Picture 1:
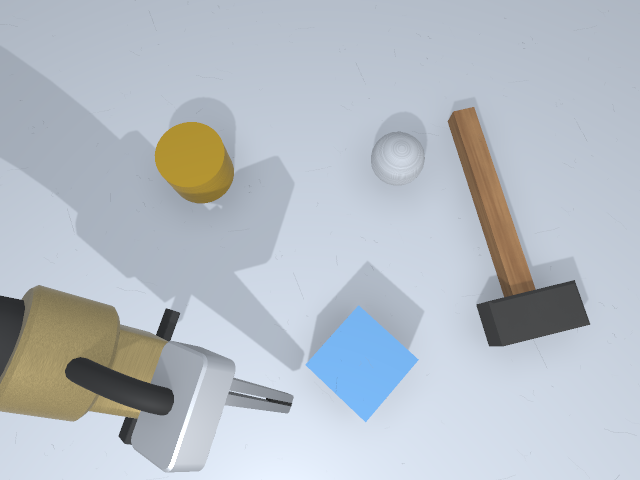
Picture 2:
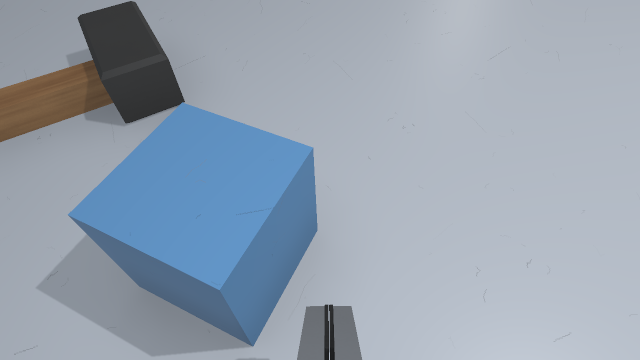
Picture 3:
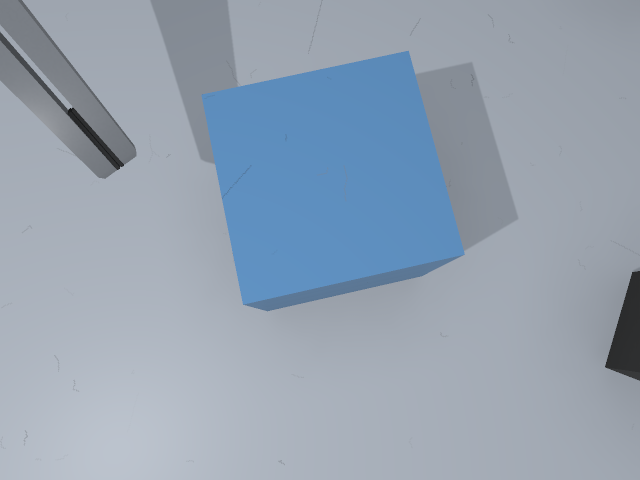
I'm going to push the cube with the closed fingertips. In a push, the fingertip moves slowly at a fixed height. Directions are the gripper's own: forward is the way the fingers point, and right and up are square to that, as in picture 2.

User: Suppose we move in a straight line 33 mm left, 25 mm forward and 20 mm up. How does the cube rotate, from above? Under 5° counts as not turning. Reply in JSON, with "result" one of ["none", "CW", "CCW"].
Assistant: {"result": "none"}
